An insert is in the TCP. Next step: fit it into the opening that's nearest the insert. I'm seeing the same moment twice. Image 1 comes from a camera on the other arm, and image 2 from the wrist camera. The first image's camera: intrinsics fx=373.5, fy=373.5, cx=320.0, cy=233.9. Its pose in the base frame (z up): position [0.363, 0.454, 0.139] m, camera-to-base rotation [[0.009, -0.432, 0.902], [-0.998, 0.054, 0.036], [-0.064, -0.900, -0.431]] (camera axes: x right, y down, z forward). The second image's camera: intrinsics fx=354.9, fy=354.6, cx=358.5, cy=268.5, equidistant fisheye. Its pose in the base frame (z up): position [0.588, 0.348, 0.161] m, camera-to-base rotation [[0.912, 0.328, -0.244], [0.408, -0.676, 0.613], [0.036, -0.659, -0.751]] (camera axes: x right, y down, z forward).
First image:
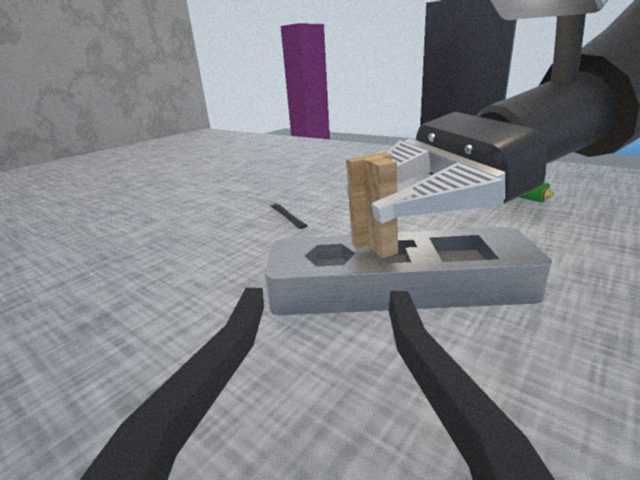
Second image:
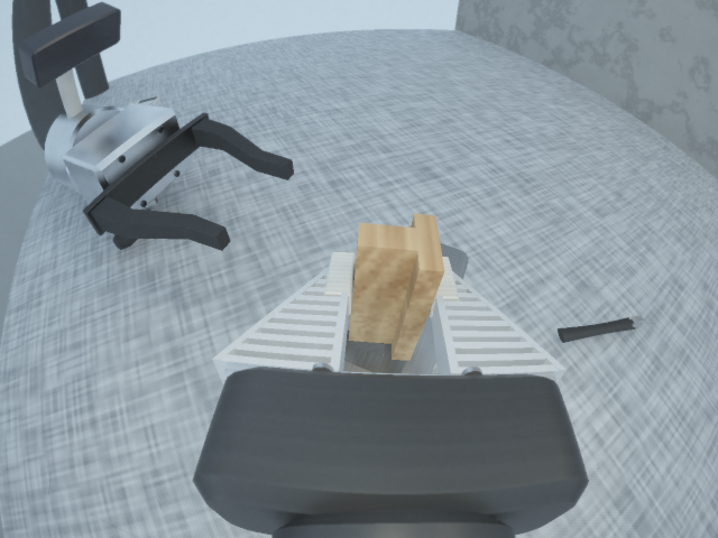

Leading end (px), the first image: (379, 247)
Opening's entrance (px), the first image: (395, 251)
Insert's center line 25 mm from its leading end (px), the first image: (378, 209)
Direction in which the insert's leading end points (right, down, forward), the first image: [0.10, 0.91, 0.41]
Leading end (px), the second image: (379, 332)
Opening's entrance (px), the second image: (371, 355)
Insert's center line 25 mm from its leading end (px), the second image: (387, 296)
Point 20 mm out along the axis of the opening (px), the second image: (374, 330)
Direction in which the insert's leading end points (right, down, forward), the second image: [-0.07, 0.67, 0.74]
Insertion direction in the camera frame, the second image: [-0.04, 0.66, 0.75]
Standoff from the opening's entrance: 3.6 mm
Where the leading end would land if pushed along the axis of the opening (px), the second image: (378, 336)
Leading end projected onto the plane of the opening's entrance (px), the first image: (379, 252)

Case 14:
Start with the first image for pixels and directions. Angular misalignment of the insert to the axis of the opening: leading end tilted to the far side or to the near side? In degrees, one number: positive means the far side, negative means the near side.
-1.1

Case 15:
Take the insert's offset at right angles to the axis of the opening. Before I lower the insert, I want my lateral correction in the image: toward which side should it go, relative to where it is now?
The right.

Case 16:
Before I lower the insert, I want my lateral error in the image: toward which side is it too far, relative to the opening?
The left.

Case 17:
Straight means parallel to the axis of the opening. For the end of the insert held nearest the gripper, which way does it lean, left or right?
left

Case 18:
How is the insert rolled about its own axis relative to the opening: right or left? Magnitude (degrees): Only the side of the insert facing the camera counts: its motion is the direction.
21.2° right

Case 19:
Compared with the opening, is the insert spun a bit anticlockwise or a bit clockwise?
anticlockwise

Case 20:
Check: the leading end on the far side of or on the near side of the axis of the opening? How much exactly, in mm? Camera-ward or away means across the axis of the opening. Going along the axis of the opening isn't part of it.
2.1 mm to the near side

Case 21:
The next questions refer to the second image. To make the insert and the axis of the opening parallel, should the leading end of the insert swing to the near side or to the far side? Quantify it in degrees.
1.4° to the far side

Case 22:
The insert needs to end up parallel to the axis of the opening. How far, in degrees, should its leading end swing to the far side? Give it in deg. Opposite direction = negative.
+1.4

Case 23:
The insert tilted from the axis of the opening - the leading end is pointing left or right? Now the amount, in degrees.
1.9° left
